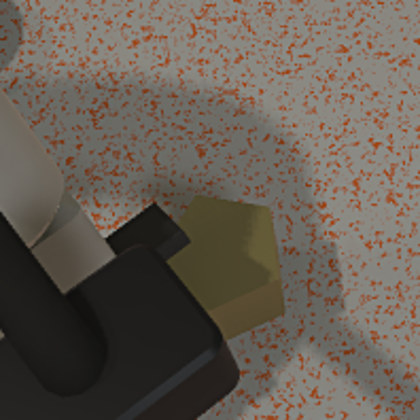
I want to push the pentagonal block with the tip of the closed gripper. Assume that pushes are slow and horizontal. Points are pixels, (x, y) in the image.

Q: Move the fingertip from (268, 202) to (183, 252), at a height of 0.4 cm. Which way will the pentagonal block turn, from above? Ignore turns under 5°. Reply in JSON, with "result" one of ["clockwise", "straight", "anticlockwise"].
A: {"result": "anticlockwise"}
